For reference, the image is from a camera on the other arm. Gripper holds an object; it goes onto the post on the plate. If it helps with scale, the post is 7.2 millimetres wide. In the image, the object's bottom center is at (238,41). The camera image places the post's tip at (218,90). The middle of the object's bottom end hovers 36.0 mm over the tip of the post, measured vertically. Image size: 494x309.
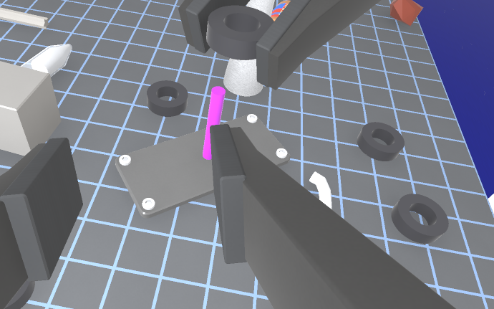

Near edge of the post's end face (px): (217,95)
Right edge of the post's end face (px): (225,91)
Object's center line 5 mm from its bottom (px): (240,30)
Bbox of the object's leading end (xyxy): [206, 23, 271, 60]
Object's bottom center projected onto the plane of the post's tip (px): (226,105)
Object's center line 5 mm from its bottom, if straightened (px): (240,30)
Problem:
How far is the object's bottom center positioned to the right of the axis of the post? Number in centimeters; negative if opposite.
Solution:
+0.54
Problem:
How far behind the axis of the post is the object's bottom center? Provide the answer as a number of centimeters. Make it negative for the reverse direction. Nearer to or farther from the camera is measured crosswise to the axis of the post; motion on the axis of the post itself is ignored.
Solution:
-0.99
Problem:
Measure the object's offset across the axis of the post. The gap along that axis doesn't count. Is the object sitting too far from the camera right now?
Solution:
No
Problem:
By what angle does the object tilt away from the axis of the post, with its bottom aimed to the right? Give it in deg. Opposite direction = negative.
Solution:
+1
